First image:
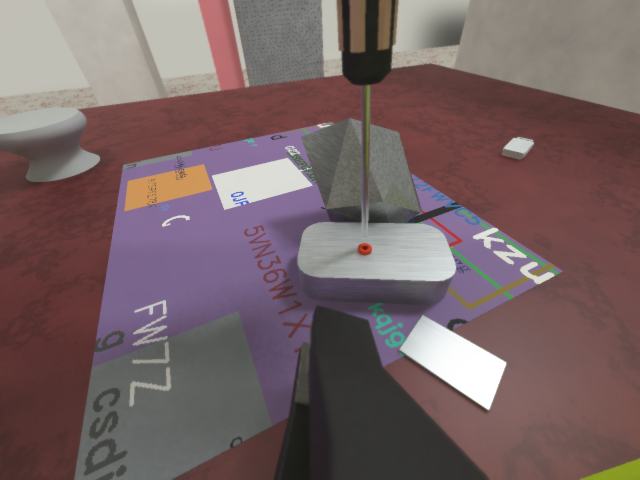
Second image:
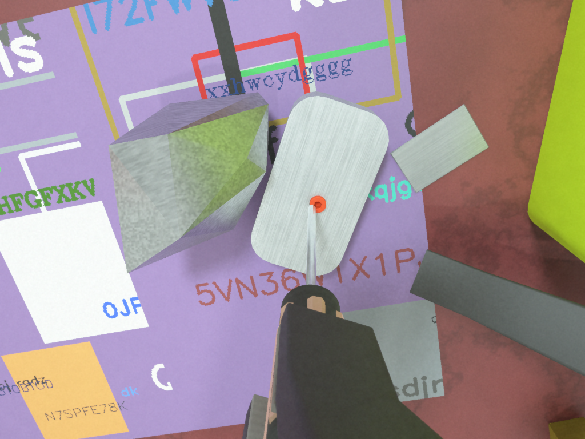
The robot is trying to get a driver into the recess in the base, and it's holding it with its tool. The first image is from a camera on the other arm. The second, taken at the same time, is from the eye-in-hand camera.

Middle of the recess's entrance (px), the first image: (364, 247)
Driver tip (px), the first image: (364, 236)
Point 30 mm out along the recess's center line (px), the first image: (368, 199)
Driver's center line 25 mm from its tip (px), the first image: (365, 196)
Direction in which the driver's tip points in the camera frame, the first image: [0.09, 0.74, 0.66]
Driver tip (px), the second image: (311, 207)
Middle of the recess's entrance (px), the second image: (317, 205)
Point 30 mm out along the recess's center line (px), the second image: (319, 231)
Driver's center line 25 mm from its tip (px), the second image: (311, 232)
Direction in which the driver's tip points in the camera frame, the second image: [0.04, -0.41, 0.91]
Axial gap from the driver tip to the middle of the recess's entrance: 5 mm
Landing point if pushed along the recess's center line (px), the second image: (311, 204)
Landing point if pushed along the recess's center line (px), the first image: (364, 243)
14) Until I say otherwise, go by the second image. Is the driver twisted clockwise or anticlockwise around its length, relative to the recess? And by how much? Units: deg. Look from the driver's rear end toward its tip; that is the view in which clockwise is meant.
Hard to tell from this view: somewhere between 7° clockwise and 27° anticlockwise. A closer look or another angle would help.
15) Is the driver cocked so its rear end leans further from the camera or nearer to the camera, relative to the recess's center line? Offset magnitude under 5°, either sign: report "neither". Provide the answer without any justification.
neither
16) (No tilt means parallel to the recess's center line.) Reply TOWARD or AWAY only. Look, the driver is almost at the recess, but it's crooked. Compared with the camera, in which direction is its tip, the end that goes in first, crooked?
TOWARD
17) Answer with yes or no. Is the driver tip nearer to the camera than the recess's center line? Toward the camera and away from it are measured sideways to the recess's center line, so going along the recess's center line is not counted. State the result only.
Yes
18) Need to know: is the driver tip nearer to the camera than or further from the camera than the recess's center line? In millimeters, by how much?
1 mm nearer
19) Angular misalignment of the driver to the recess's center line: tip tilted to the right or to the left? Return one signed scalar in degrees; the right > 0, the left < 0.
1
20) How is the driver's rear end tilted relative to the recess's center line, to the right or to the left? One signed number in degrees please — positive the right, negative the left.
-1
